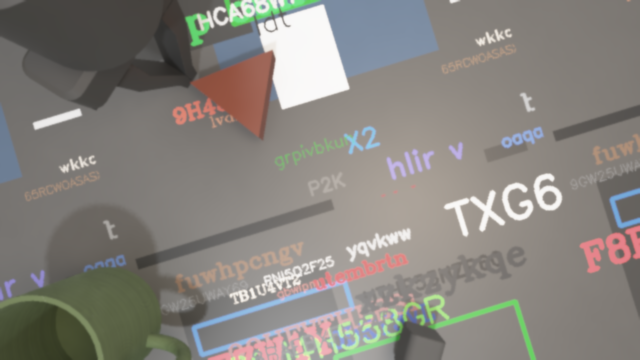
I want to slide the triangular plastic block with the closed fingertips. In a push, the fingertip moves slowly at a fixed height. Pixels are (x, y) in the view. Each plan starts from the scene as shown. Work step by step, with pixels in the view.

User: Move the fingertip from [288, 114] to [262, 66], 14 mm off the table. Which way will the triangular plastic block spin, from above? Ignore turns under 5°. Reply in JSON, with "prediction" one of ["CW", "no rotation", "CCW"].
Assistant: Center of mass: [243, 93]
Looking along the push, its line passes 22 mm right of the center of mass.
Pushing on the right turns it counterclockwise.
Answer: {"prediction": "CCW"}

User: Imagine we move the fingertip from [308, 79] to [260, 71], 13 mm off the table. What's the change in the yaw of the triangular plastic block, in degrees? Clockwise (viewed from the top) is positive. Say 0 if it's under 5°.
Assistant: Center of mass: [243, 93]
Looking along the push, its line passes 18 mm right of the center of mass.
Pushing on the right turns it counterclockwise.
Answer: -31

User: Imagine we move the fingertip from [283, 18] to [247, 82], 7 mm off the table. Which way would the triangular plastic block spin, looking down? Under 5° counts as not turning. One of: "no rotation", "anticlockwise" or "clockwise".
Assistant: Center of mass: [243, 93]
Looking along the push, its line passes 3 mm right of the center of mass.
The fingertip meets that side 51° from head-on, so it slides along it, and the force ends up left of the center of mass.
That turns it clockwise.
Answer: clockwise

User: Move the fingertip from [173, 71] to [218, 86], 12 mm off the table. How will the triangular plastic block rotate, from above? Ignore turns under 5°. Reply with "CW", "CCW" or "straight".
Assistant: Center of mass: [243, 93]
The line of the push goes through the center of mass.
The fingertip meets that side 50° from head-on, so it slides along it, and the force ends up right of the center of mass.
That turns it counterclockwise.
Answer: CCW

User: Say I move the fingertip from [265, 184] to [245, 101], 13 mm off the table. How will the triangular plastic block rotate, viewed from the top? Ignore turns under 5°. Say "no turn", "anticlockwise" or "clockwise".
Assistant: Center of mass: [243, 93]
The line of the push goes through the center of mass.
The fingertip meets that side 52° from head-on, so it slides along it, and the force ends up right of the center of mass.
That turns it counterclockwise.
Answer: anticlockwise

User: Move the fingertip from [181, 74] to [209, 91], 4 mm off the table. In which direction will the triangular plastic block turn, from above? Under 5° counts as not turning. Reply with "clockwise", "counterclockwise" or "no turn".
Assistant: Center of mass: [243, 93]
Looking along the push, its line passes 12 mm right of the center of mass.
Pushing on the right turns it counterclockwise.
Answer: counterclockwise
